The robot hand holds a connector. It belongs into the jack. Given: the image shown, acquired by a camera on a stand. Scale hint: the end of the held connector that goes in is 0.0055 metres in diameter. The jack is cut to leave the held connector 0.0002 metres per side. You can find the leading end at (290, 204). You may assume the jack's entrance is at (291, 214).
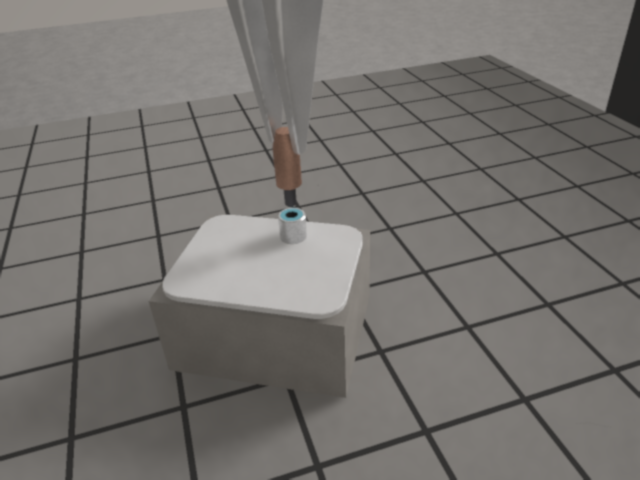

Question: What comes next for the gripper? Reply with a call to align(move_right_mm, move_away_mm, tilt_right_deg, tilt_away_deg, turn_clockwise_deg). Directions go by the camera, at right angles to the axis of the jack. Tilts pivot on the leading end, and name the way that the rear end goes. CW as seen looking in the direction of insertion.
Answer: align(0.0, -0.2, 0, 0, 0)
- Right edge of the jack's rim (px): (298, 214)
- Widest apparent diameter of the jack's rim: 13 px
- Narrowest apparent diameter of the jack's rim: 7 px
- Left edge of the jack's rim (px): (285, 215)
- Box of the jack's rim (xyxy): [285, 211, 298, 218]
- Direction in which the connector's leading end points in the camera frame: [0.05, 0.81, 0.58]
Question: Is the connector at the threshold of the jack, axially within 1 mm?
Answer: No
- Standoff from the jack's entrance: 5.1 mm
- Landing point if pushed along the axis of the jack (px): (291, 214)
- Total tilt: 0°
